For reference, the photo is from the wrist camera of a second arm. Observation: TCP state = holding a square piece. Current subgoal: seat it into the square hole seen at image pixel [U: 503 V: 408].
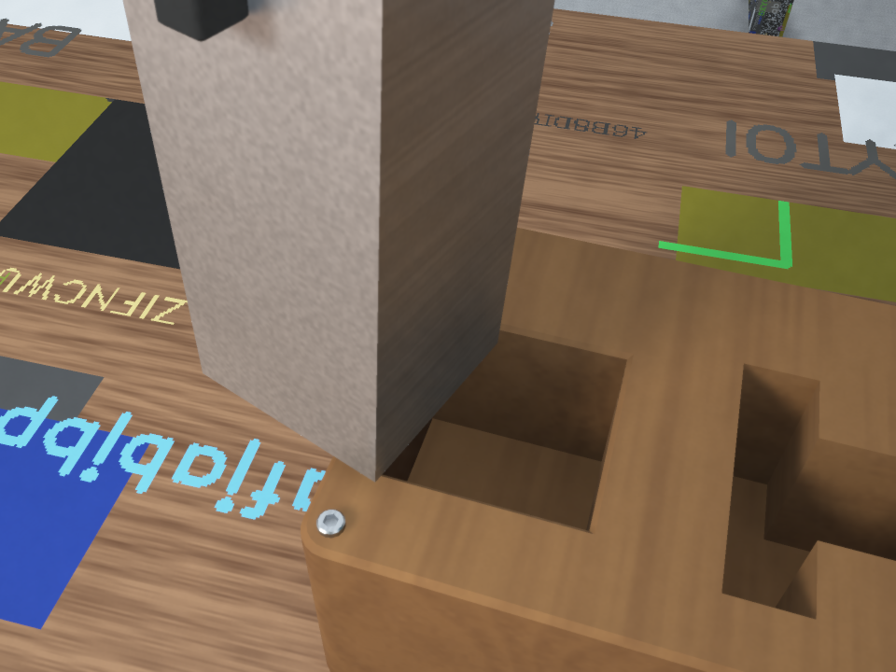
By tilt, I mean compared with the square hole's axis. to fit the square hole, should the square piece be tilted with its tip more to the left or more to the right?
right
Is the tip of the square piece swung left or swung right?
It's swung left.
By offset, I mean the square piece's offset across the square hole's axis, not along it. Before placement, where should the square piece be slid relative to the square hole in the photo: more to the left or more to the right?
It should be slid more to the right.
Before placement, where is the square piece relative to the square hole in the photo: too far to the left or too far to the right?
It's too far to the left.
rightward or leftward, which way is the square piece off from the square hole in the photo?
leftward
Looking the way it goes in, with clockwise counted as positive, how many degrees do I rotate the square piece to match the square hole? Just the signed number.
-17
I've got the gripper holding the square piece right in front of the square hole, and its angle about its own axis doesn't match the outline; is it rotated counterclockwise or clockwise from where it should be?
It's rotated 17° clockwise from where it should be.
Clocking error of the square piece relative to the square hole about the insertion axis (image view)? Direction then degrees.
CW 17 deg
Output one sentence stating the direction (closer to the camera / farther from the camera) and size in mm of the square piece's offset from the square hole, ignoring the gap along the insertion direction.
The square piece is 9.9 mm farther from the camera.
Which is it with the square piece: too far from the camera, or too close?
Too far from the camera, 9.9 mm.
